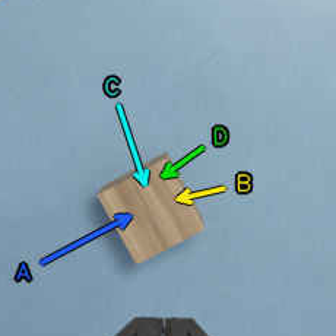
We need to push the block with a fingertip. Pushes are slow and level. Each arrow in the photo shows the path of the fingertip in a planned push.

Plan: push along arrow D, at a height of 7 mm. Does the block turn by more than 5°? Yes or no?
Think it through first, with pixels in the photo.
The push goes from (202, 147) to (163, 176).
In the photo, it goes mostly left.
The center of mass is at (151, 207).
The push's line passes above the center of mass.
Pushing left, above the center of mass, turns it counterclockwise.
Answer: Yes
